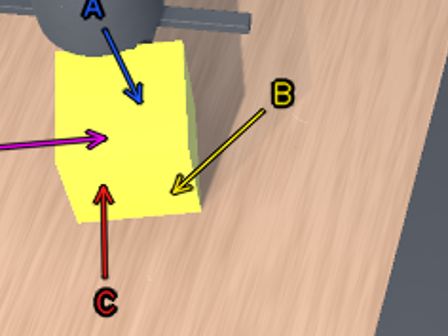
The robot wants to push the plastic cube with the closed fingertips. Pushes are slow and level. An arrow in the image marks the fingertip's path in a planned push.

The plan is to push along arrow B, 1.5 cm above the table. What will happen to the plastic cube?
It slides, and turns clockwise by about 25° (seen from above).
